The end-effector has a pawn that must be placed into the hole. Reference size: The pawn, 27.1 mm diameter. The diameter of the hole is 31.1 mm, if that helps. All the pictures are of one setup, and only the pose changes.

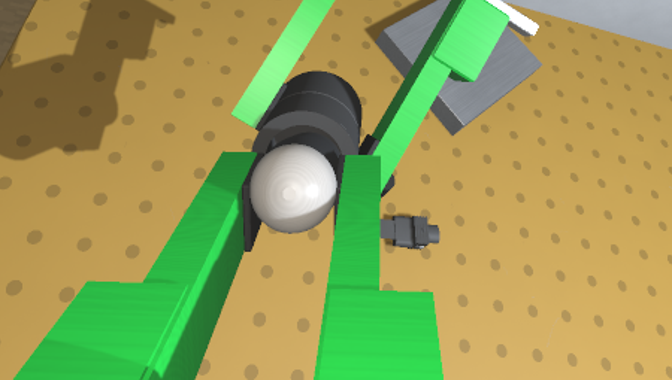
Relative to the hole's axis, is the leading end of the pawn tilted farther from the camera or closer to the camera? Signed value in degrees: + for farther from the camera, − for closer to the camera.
+22

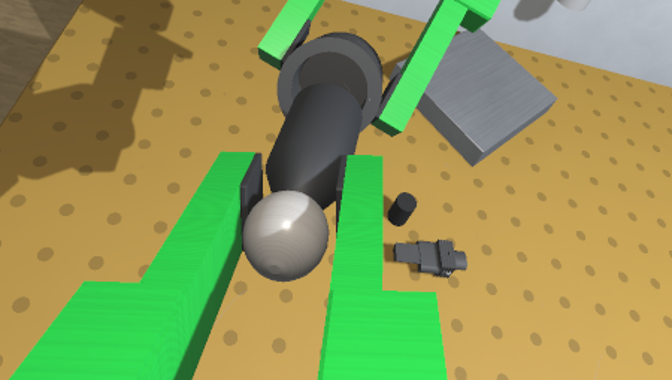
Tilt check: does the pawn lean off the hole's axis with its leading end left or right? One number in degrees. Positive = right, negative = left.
+6
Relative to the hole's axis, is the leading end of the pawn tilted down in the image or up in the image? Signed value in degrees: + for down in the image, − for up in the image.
-24
